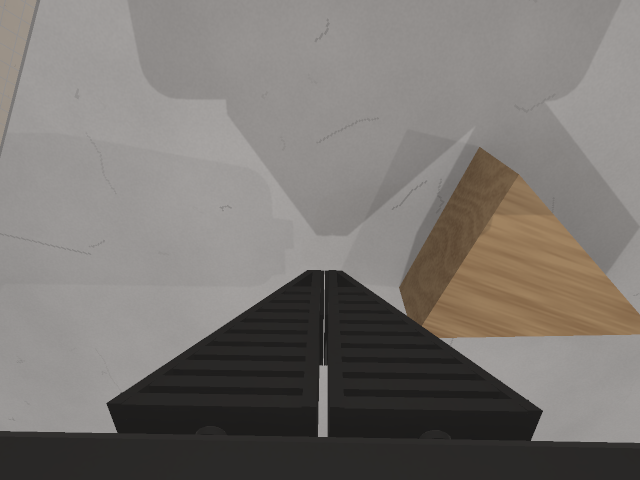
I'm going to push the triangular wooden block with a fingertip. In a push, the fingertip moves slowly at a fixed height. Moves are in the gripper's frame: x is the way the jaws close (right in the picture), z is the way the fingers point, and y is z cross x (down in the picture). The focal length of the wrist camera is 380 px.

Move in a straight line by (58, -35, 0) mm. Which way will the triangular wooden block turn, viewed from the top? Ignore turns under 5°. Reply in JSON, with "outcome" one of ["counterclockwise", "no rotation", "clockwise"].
{"outcome": "clockwise"}
